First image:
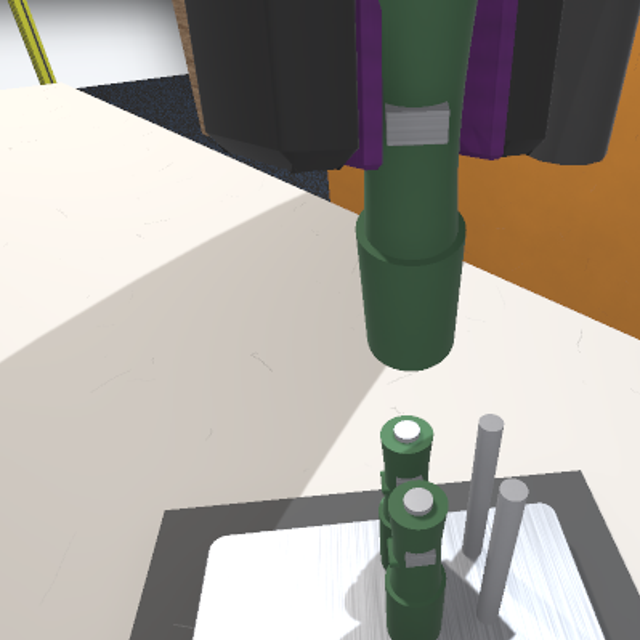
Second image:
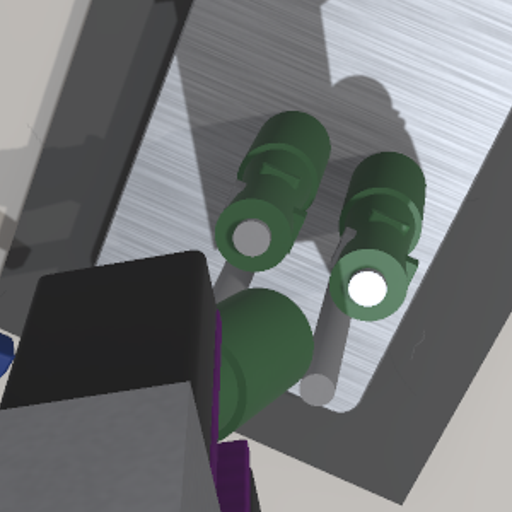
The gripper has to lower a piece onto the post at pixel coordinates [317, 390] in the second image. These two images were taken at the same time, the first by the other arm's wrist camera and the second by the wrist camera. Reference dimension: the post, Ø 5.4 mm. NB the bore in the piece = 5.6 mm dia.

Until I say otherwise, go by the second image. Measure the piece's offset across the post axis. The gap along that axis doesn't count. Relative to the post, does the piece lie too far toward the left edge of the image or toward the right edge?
It lies too far toward the left edge.
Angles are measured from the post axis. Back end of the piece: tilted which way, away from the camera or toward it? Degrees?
Toward the camera, 5°
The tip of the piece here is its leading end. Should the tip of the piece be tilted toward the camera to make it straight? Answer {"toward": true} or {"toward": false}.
{"toward": true}
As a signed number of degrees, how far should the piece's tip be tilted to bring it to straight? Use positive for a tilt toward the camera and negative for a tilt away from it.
+5°
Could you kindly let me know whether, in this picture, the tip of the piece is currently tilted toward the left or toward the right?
The tip is tilted toward the right.
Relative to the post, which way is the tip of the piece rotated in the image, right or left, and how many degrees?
Right, 15 degrees
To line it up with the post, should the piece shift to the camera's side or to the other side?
the other side
